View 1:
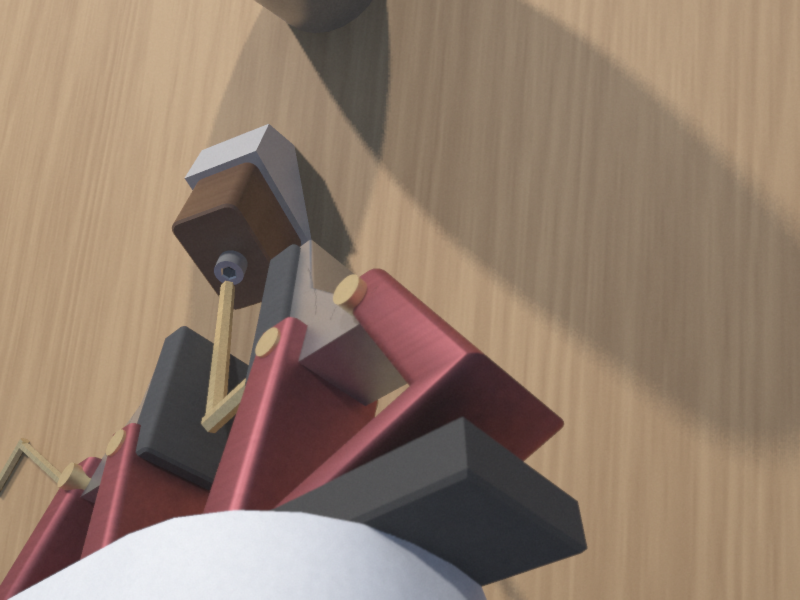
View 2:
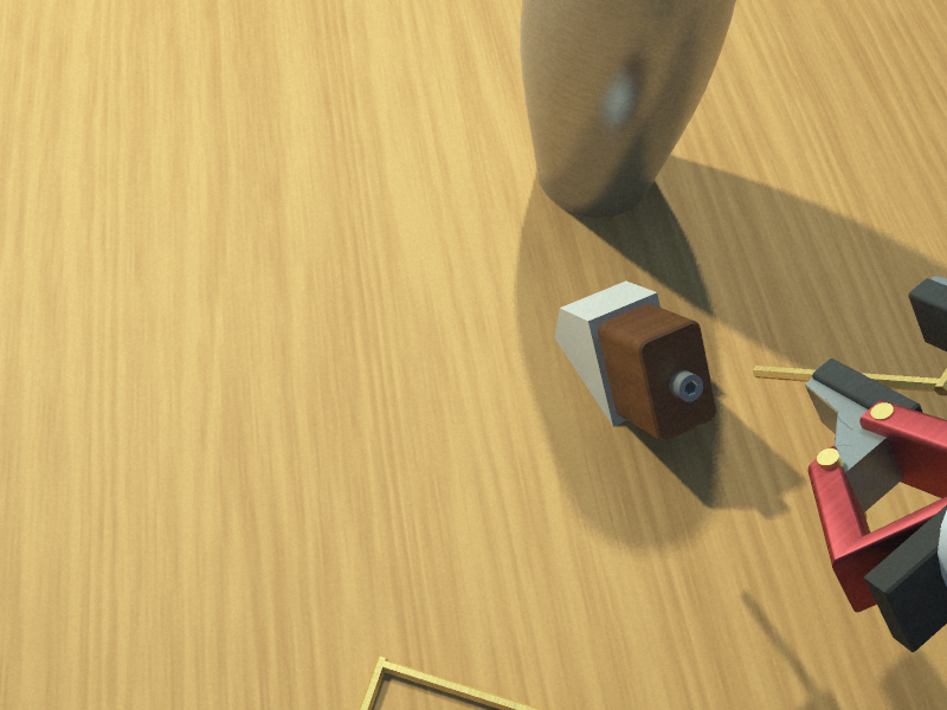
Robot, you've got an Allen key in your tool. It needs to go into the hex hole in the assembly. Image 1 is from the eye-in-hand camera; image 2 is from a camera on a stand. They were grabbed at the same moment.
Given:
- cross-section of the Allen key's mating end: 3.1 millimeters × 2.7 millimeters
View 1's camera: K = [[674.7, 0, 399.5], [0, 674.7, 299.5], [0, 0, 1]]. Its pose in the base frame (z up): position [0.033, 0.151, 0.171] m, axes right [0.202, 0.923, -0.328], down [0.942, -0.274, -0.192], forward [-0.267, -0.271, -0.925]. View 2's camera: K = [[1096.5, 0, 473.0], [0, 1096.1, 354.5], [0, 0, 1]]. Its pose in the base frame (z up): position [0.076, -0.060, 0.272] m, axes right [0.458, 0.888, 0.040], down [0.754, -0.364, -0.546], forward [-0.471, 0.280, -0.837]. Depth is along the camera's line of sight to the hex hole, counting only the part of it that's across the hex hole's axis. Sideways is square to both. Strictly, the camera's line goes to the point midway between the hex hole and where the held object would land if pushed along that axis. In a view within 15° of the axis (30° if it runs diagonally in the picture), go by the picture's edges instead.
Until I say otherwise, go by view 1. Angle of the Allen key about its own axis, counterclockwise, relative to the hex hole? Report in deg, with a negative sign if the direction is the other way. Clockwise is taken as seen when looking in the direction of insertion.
18.4
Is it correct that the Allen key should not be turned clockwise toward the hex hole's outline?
No
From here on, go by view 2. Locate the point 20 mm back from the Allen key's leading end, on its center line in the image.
(824, 376)
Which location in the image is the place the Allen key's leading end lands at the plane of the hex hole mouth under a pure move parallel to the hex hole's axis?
(714, 354)
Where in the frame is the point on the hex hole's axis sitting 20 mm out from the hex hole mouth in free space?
(736, 410)
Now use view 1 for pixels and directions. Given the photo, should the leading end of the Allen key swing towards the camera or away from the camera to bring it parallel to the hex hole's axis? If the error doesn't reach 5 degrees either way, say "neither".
towards
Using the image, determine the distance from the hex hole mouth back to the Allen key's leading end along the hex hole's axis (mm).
17.6
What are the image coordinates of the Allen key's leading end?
(228, 286)
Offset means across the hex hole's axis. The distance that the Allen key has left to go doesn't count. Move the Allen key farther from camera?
Yes
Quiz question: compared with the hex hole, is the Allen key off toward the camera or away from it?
Toward it
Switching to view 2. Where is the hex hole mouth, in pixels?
(691, 388)
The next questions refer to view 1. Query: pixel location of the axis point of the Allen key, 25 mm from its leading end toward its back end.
(222, 342)
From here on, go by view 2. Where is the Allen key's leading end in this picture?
(756, 371)
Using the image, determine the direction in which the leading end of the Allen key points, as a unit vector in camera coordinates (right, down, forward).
[-0.60, -0.05, 0.80]
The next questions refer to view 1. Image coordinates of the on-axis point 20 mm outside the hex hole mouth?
(207, 324)
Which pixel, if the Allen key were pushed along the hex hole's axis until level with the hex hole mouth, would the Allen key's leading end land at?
(245, 242)
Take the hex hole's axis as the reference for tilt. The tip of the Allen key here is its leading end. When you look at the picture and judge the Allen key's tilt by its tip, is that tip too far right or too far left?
The tip is too far left.
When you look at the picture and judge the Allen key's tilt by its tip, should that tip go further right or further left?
The tip should go further right.
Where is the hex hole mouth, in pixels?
(228, 273)
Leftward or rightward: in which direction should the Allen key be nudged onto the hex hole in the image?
Leftward
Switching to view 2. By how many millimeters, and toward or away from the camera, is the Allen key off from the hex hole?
2.1 mm away from the camera.
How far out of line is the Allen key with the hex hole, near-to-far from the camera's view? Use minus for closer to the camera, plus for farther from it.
+2.1 mm
